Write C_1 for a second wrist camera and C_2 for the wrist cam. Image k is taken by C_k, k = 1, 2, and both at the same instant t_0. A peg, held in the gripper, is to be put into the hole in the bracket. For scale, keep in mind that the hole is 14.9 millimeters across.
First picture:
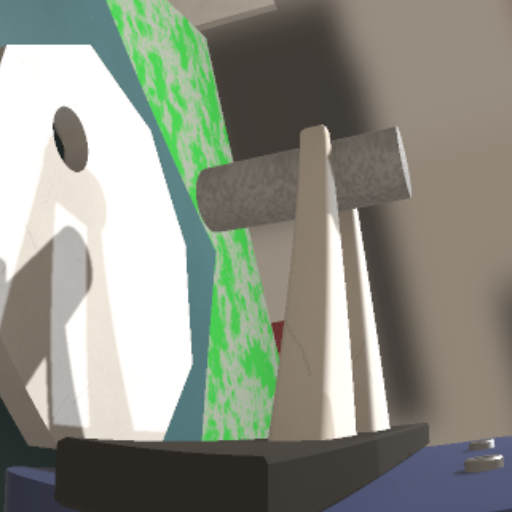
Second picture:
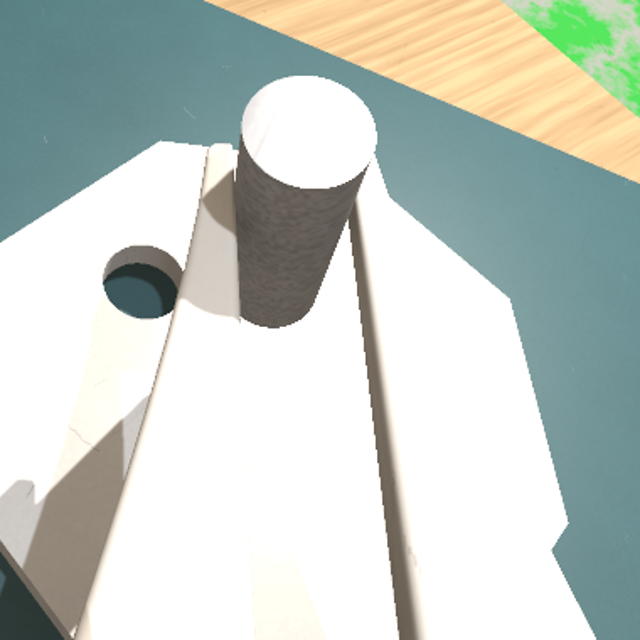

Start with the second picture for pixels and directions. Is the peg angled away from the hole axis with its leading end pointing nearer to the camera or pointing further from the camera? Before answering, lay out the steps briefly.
Leading end at (270, 282)
30 mm back along its center line: (295, 180)
If it were straight, that would be at (333, 155)
The difference has a component of 33.5 px nearer to the camera
At about 6.53 px/mm, that's 33.5 / 6.53 = 5.1 mm
Its back end leans asin(5.1 / 30) = 10° that way, so its leading end points further from the camera
=> Further
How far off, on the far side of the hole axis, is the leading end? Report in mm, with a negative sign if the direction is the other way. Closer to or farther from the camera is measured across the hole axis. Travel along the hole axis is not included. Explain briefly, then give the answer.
The second picture: leading end at (270, 282), hole at (144, 280)
The first picture: leading end at (212, 200), hole at (71, 139)
Let g be the gap along the axis, d the offset away from the second picture's camera, and s the offset to the right in the second picture
s ≈ 18.7 mm
In the second picture it looks 4.4 mm out along the axis: 0.5 g + 0.86 d - 0.11 s = 4.4
In the first picture it looks 24.7 mm out along the axis: 0.88 g + 0.41 d + 0.24 s = 24.7
Solving: g = 26.7 mm, d = -8.0 mm
=> -8.0
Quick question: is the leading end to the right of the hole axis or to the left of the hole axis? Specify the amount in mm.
Right, 18.7 mm
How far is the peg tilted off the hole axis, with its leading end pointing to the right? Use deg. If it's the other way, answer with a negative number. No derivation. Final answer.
+6
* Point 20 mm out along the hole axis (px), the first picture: (153, 116)
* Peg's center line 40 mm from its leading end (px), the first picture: (400, 162)
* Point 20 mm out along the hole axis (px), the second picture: (161, 218)
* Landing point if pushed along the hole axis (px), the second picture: (230, 360)
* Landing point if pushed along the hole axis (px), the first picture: (101, 224)
